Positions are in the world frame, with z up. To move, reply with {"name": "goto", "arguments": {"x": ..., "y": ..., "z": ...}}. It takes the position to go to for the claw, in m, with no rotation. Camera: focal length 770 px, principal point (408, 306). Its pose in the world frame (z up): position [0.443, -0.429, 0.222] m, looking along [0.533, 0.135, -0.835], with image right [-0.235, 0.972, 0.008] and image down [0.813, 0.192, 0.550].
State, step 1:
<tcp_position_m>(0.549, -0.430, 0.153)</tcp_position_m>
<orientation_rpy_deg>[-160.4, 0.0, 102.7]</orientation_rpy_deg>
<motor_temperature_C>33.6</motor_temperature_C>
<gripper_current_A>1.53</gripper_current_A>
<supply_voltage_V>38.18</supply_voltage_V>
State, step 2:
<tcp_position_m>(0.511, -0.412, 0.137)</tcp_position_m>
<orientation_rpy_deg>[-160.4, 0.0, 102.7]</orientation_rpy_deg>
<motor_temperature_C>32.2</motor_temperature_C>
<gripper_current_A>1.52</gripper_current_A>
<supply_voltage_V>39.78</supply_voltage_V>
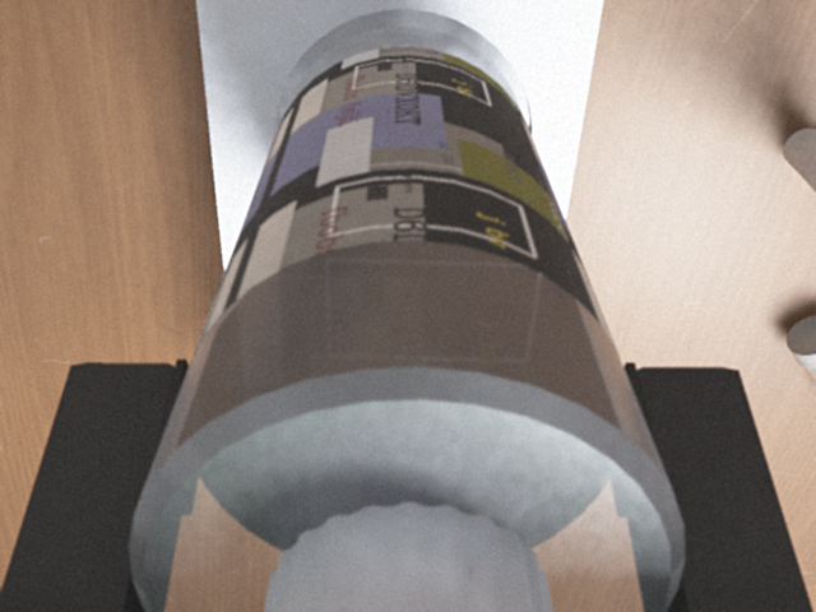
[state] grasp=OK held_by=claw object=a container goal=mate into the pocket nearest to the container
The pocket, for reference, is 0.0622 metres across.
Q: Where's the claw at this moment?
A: (0.511, -0.412, 0.137)
